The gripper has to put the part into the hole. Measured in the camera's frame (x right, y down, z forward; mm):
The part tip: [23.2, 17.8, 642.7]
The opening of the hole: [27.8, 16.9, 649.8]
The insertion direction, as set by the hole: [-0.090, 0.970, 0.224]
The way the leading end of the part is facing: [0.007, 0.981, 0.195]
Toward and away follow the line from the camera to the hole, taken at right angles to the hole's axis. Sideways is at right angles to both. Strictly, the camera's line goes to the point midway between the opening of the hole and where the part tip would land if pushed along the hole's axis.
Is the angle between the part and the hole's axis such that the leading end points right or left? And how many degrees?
6 degrees right
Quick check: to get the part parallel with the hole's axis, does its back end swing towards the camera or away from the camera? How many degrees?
1 degree towards
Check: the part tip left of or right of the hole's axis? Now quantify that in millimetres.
4.2 mm left
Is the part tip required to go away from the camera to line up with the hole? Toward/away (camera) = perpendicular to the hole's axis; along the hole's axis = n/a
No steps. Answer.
yes
